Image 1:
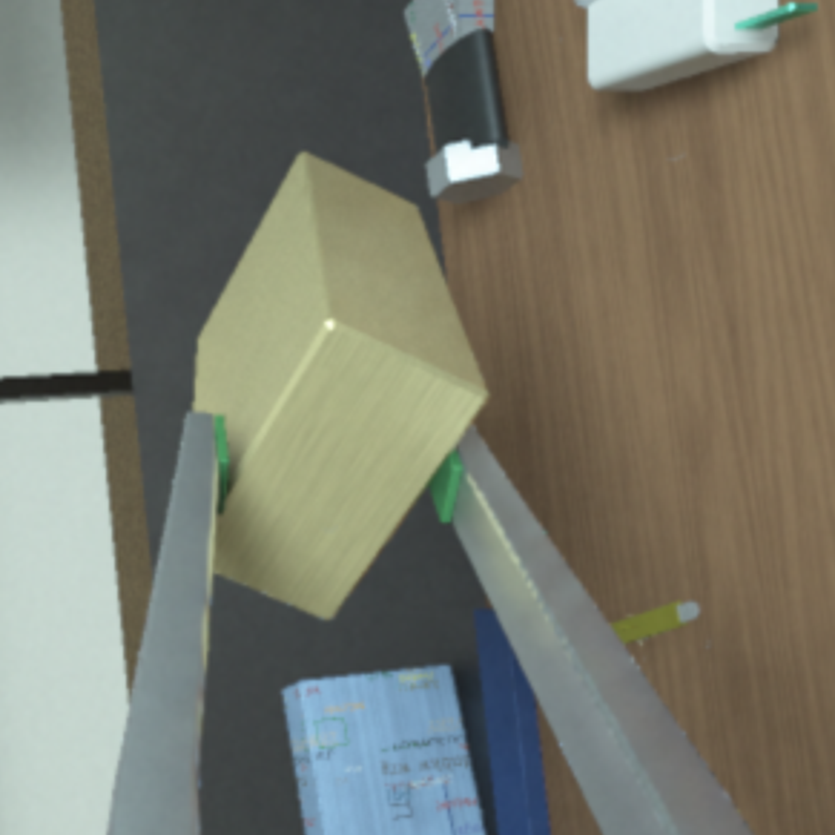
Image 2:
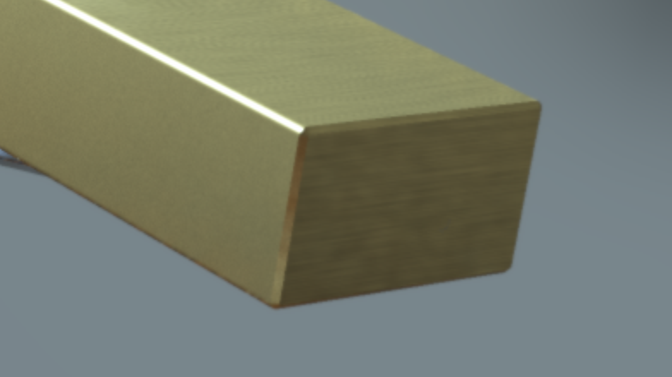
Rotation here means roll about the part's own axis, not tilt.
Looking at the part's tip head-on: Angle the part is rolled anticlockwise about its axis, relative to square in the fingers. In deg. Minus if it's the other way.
+23

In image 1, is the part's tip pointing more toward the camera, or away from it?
away
